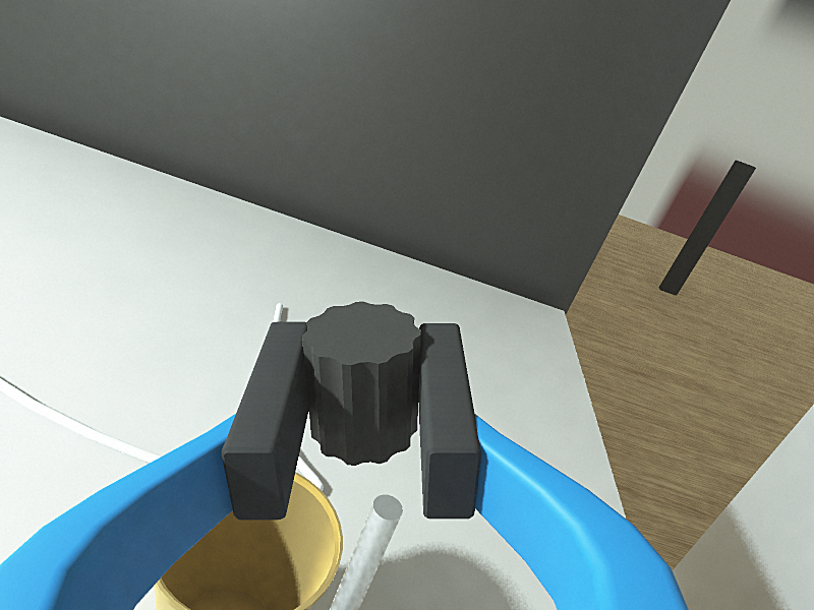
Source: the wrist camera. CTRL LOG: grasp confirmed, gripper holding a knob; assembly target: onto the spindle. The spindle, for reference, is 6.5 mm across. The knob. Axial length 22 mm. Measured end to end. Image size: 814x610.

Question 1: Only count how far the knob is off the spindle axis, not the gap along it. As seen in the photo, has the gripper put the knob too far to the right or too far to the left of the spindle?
It has put it too far to the left.
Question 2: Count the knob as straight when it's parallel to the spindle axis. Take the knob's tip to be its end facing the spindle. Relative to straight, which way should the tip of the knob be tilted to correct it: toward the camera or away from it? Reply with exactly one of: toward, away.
toward
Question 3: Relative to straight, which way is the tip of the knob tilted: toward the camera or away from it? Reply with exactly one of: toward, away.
away
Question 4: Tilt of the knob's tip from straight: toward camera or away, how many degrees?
Away, 5°
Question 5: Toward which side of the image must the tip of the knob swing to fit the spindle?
Left
